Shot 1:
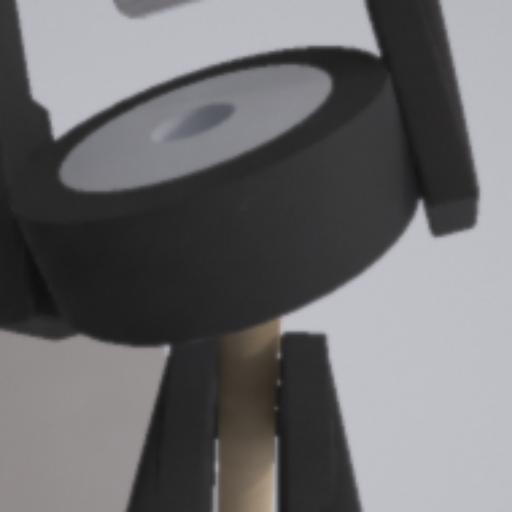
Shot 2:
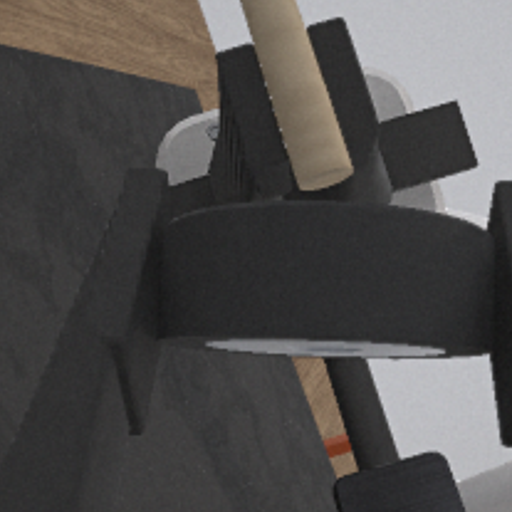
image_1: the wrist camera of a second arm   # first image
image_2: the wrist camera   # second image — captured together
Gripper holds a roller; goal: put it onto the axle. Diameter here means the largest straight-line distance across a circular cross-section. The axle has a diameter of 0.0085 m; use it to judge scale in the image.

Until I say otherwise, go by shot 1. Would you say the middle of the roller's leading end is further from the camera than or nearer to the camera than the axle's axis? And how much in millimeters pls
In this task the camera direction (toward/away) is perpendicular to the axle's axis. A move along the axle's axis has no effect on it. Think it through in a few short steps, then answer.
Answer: Shot 1: leading end at (236, 239), axle at (250, 287)
Shot 2: leading end at (329, 236), axle at (326, 179)
Let g be the gap along the axis, d the offset away from shot 1's camera, and s the offset to the right in shot 1
s ≈ -2.1 mm
In shot 1 it looks 6.2 mm out along the axis: 0.89 g + 0.46 d = 6.2
In shot 2 it looks 8.2 mm out along the axis: 0.96 g - 0.27 d + 0.02 s = 8.2
Solving: g = 8.0 mm, d = -2.0 mm
Answer: Nearer, 2.0 mm
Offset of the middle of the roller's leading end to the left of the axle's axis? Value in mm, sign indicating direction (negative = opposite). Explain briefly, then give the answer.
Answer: Leading end at (236, 239), axle at (250, 287)
Gap along the axis ≈ 8.0 mm
Pushed straight on, it lands at (235, 294)
Its miss has a component of 15.7 px to the left
Scale that way ≈ 7.54 px/mm
Offset = 15.7 / 7.54 = 2.1 mm
Answer: 2.1
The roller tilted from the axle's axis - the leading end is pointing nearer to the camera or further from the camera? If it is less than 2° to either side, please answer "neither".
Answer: neither
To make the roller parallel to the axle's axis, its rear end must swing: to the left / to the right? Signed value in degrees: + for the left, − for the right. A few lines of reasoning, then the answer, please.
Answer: Leading end at (236, 239)
10 mm back along its center line: (211, 170)
If it were straight, that would be at (238, 165)
The difference has a component of 26.9 px to the left
At about 8.09 px/mm, that's 26.9 / 8.09 = 3.3 mm
Its rear end leans asin(3.3 / 10) = 19° that way, so its leading end points to the right
Answer: -19
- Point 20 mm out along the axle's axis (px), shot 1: (255, 145)
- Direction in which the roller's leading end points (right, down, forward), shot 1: [0.30, 0.79, 0.54]
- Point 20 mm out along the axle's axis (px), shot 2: (368, 307)
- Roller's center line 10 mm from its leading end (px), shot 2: (326, 303)
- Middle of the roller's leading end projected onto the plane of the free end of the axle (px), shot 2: (313, 186)
